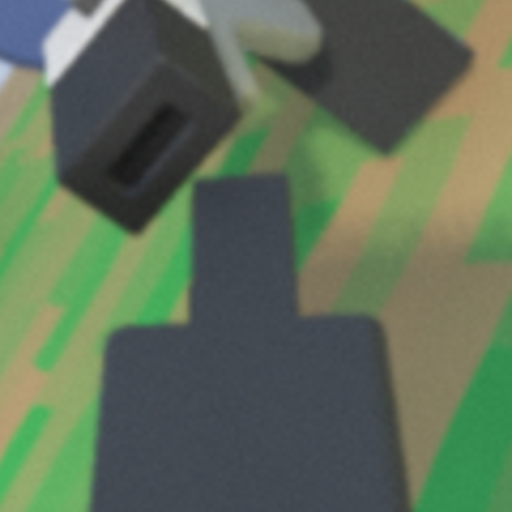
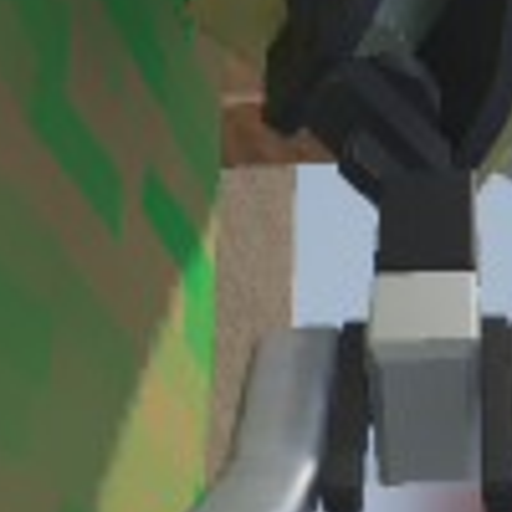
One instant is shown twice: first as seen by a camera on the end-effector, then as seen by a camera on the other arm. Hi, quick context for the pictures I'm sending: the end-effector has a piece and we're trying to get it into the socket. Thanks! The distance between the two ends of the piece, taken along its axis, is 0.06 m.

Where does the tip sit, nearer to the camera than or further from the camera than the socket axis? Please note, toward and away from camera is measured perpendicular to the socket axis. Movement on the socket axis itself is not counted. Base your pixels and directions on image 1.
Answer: Further
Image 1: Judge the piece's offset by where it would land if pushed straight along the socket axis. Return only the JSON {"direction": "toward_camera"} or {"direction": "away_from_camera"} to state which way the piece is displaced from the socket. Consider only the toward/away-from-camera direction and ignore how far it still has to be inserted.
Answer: {"direction": "away_from_camera"}
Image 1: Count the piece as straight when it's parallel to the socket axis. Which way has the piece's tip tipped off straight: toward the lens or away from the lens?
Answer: Toward the lens, by 9.3°.
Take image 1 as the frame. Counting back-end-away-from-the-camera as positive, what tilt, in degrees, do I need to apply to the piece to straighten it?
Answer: -9.3 degrees
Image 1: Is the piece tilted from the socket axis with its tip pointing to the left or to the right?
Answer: Right
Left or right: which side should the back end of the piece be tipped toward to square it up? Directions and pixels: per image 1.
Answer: Right
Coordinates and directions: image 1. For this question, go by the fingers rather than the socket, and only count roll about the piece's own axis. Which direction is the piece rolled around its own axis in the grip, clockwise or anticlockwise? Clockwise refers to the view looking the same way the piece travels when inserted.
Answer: Anticlockwise
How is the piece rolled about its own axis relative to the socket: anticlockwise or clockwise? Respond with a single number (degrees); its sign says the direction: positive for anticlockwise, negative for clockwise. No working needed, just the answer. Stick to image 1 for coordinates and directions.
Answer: -42.3
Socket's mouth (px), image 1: (148, 150)
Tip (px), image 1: (240, 186)
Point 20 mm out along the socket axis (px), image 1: (180, 289)
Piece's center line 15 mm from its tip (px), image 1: (244, 333)
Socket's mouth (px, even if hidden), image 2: (432, 234)
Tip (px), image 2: (370, 188)
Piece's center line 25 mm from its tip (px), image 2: (381, 142)
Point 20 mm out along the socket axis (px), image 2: (435, 145)
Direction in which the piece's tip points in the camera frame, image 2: [0.01, 0.34, -0.94]
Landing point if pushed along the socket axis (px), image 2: (368, 207)
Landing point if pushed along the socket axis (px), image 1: (232, 162)
